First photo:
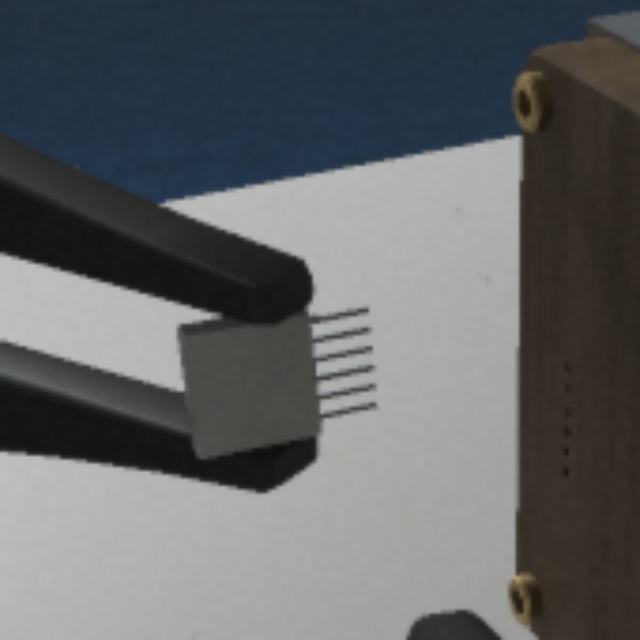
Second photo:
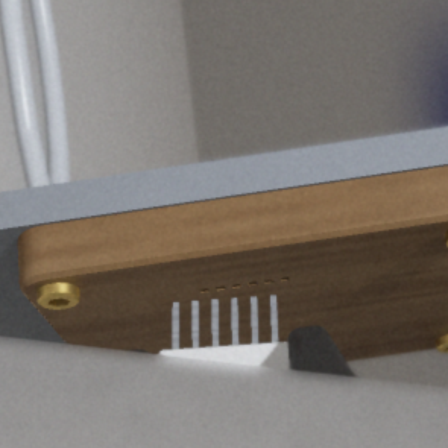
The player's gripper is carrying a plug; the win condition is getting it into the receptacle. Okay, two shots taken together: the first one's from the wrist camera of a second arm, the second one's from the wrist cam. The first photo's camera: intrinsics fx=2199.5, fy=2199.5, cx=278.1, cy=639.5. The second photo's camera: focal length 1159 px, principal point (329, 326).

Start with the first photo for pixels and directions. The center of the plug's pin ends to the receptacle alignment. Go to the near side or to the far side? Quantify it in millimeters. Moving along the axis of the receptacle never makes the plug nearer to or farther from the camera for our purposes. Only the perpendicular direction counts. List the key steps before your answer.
The first photo: tip at (372, 356), receptacle at (566, 422)
The second photo: tip at (224, 300), receptacle at (244, 284)
Let g be the gap along the axis, d the offset away from the first photo's camera, and s the offset downward in the first photo
s ≈ -11.6 mm
In the first photo it looks 21.3 mm out along the axis: 0.92 g + 0.4 d + 0.01 s = 21.3
In the second photo it looks 1.7 mm out along the axis: 0.93 g - 0.32 d + 0.2 s = 1.7
Solving: g = 12.7 mm, d = 24.3 mm
Answer: 24.3 mm to the near side
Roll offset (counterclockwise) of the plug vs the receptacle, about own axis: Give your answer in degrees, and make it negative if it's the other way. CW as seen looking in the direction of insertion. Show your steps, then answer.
Across its tip, its midline runs from (367, 306) to (376, 406)
Matched to the receptacle, that would run from (367, 305) to (377, 407)
So it's rolled about 2° clockwise
Answer: -2
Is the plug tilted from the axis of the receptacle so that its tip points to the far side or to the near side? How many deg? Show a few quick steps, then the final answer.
If it were straight, the plug would be seen about 71° from end-on
It's seen about 79° from end-on
Its back end leans 79 - 71 = 8° to the far side, so its tip points to the near side
Answer: 8 degrees to the near side
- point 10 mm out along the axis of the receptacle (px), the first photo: (484, 438)
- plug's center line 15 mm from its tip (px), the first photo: (251, 380)
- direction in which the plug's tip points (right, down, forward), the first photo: [0.97, -0.21, 0.13]
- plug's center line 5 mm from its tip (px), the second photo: (225, 334)
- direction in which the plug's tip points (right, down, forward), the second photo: [-0.06, -0.90, 0.44]
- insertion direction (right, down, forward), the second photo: [-0.13, -0.93, 0.33]
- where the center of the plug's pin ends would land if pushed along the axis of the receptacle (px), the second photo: (215, 211)
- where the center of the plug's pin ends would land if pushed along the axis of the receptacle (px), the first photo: (469, 338)
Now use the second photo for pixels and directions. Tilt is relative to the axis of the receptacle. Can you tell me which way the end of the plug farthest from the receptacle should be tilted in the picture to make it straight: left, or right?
Right
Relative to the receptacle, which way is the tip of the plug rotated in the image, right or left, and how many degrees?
Right, 4 degrees
